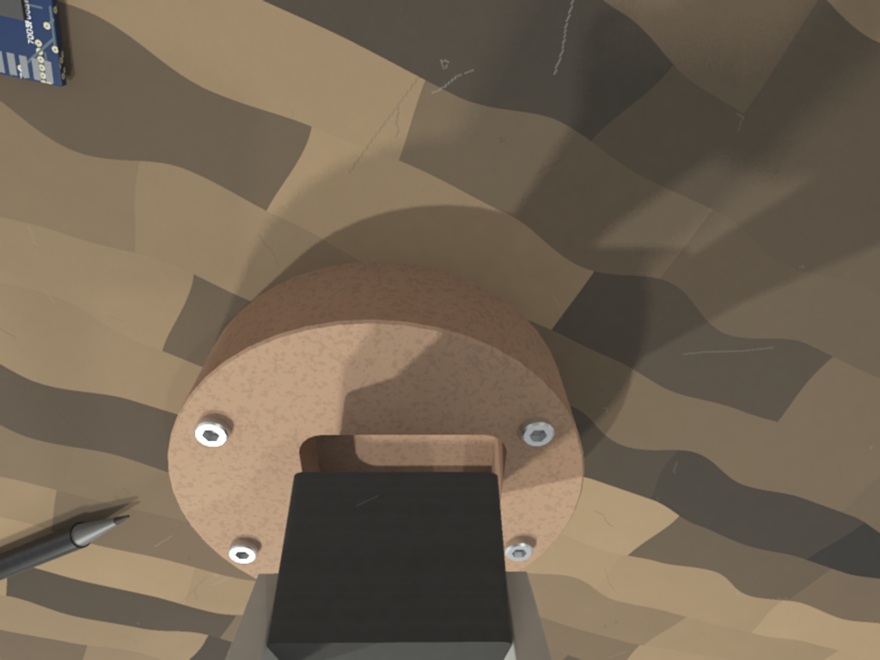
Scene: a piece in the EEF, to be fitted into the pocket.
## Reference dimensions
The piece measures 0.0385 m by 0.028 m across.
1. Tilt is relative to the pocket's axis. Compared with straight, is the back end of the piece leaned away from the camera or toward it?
Away from the camera

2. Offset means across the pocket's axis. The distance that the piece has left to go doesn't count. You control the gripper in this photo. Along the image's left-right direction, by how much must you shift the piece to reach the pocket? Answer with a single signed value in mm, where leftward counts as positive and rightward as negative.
-1.2 mm

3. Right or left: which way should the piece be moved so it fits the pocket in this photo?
right

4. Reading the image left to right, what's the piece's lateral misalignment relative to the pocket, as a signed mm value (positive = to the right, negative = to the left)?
-1.2 mm

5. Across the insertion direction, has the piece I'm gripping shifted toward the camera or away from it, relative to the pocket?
It has shifted toward the camera.

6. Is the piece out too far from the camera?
No

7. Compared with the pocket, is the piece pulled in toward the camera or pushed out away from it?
Pulled in
